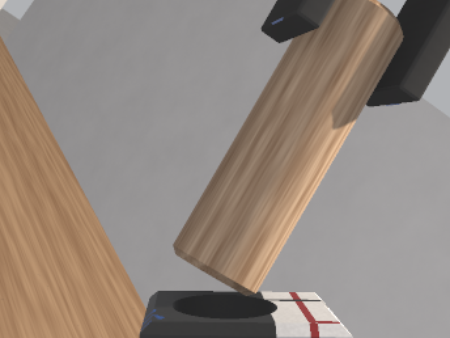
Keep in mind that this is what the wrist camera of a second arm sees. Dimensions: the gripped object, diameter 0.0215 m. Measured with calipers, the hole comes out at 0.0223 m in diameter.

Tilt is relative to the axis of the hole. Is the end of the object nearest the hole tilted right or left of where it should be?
left
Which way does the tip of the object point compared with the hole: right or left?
Left
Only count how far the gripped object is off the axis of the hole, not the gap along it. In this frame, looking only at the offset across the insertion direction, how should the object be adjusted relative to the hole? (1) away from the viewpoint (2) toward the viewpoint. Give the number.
2
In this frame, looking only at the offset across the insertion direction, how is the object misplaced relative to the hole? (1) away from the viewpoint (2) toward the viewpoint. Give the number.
1
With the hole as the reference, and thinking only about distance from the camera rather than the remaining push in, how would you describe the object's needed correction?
Closer to the camera
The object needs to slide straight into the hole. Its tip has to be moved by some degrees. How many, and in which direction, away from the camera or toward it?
10 degrees, away from the camera.
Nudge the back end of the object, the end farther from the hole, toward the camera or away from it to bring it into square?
Toward the camera
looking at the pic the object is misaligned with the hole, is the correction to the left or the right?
to the right
